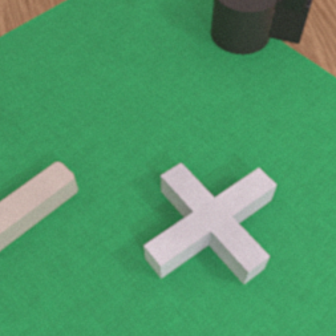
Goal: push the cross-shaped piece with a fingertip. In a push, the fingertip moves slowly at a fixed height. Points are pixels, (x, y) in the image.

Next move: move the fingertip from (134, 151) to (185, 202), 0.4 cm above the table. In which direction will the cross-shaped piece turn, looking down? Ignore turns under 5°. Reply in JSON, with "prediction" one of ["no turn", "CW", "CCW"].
{"prediction": "no turn"}
